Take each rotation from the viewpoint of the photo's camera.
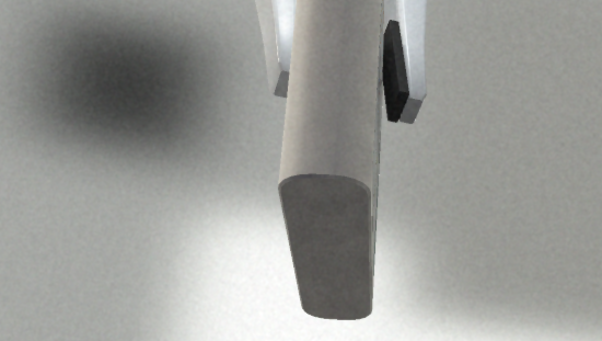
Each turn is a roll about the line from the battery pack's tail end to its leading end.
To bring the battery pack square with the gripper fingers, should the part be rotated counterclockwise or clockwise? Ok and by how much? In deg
clockwise, 18°
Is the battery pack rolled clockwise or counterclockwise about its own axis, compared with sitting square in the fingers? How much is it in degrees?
counterclockwise, 18°
